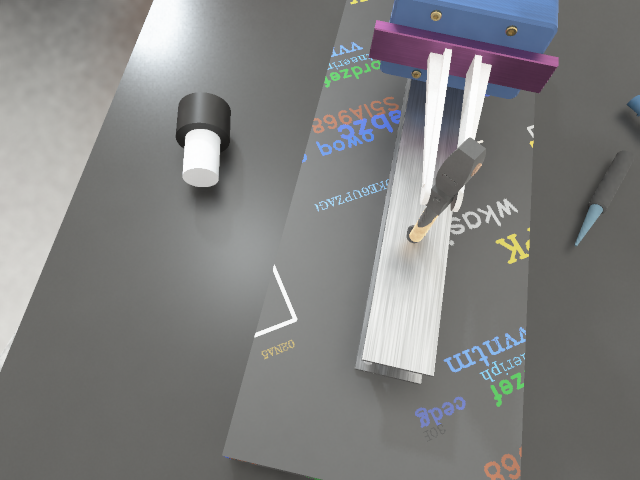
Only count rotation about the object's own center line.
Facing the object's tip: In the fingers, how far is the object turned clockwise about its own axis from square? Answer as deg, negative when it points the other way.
-30
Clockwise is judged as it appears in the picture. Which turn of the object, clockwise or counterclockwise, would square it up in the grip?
counterclockwise
